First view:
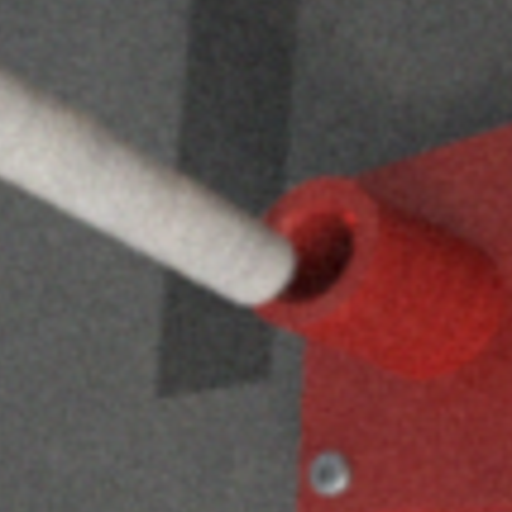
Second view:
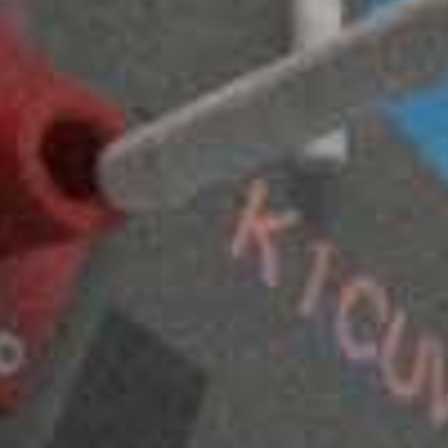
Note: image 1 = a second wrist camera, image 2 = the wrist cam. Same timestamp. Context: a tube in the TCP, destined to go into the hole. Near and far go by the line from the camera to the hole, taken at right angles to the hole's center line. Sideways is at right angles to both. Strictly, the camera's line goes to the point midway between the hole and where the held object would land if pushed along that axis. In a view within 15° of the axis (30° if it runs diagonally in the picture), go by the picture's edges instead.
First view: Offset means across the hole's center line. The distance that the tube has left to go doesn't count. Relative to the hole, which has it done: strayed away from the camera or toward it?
away
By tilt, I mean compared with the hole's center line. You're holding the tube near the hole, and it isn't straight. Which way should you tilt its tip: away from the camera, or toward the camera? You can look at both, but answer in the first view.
toward
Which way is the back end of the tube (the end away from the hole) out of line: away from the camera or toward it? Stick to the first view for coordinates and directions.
Toward it
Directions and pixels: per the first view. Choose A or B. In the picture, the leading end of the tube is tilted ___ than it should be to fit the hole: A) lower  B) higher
A
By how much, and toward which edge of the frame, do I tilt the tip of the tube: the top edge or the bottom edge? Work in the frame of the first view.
4.0° toward the top edge
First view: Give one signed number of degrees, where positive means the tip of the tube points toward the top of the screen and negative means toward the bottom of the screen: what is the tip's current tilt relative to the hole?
-4.0
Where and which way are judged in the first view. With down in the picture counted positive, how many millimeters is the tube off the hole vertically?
4 mm
